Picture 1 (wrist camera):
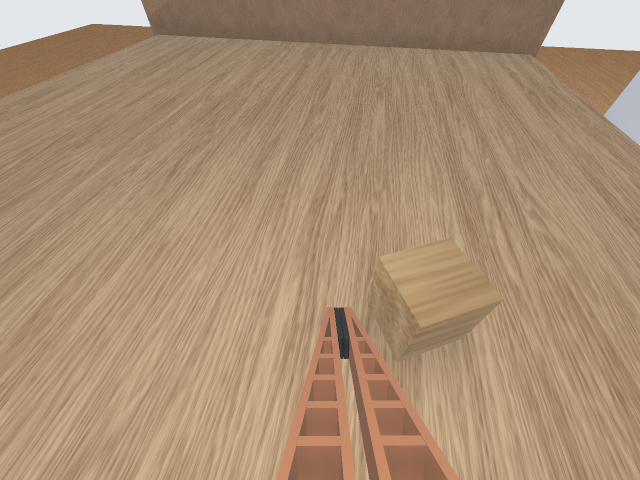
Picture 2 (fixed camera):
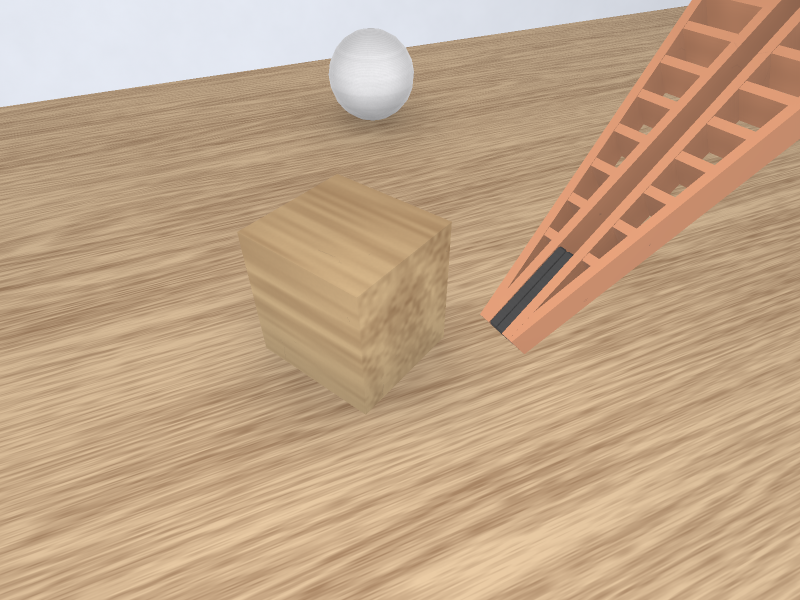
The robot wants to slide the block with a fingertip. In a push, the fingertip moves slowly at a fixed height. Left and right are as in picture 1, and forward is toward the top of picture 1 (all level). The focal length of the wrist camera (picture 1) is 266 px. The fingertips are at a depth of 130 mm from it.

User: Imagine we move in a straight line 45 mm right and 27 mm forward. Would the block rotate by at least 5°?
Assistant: Yes.

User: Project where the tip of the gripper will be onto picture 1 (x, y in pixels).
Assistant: (416, 271)

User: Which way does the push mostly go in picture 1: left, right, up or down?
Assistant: right
